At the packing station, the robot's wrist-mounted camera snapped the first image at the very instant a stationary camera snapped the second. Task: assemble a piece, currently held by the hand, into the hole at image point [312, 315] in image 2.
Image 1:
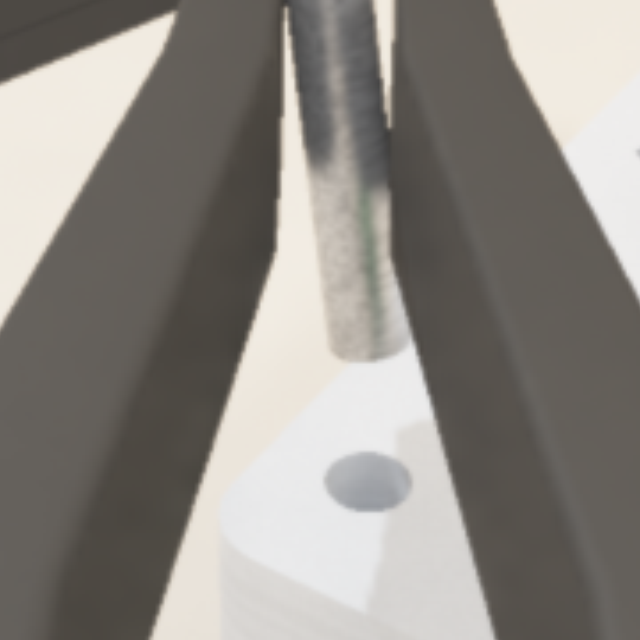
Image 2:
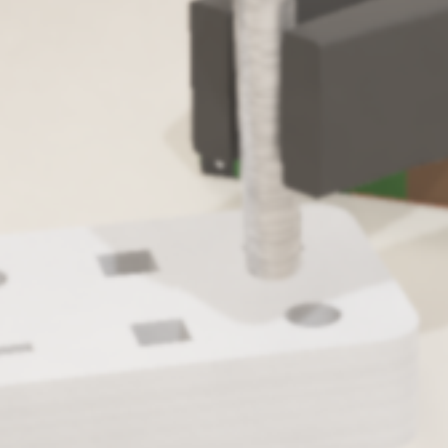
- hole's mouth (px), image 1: [368, 481]
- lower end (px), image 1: [369, 341]
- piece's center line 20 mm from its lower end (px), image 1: [347, 155]
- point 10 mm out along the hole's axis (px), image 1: [371, 402]
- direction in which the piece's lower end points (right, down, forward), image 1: [0.11, 0.91, 0.40]
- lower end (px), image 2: [273, 264]
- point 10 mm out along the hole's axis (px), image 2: [312, 252]
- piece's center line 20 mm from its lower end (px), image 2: [269, 148]
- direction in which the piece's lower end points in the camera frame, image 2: [0.02, 0.80, 0.60]
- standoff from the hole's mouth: 10.8 mm
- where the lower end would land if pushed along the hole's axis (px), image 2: [274, 332]
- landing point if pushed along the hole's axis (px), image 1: [366, 426]
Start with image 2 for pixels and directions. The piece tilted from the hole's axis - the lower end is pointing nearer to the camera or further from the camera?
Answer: further
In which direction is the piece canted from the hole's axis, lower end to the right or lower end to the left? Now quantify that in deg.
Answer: right, 1°
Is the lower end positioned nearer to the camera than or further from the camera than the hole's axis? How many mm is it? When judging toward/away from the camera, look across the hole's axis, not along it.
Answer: nearer, 5.8 mm
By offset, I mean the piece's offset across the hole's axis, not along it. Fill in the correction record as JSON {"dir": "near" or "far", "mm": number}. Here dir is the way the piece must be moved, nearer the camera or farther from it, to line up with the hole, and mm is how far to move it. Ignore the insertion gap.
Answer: {"dir": "far", "mm": 5.8}
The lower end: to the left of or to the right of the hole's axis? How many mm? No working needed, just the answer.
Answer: left, 5.5 mm
